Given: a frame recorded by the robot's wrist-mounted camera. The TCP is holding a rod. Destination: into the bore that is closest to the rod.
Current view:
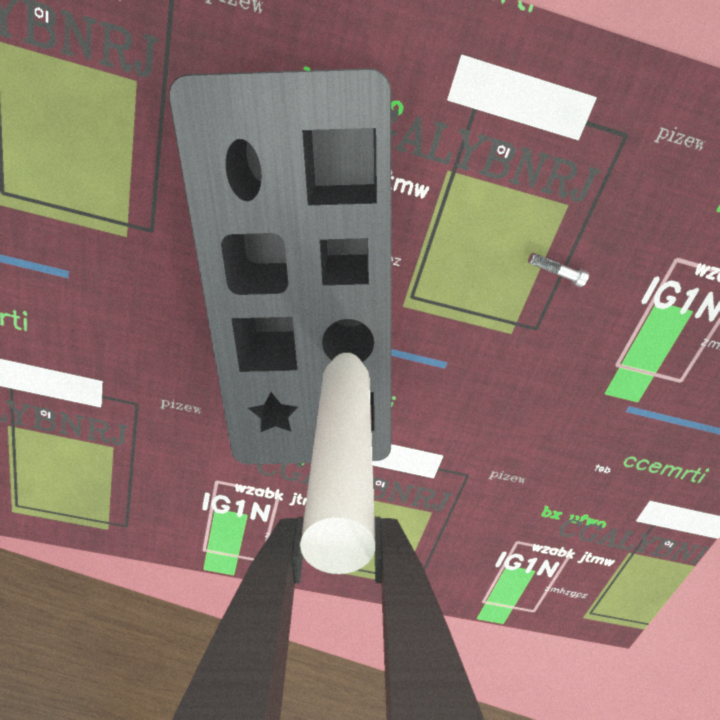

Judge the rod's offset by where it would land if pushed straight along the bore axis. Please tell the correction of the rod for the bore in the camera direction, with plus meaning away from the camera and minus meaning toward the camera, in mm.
-9.0 mm
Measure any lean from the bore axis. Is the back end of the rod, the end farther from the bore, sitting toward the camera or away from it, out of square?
Toward the camera
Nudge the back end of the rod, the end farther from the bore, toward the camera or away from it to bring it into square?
Away from it
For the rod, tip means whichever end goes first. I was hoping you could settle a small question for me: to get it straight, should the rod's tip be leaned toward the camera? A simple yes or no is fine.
Yes
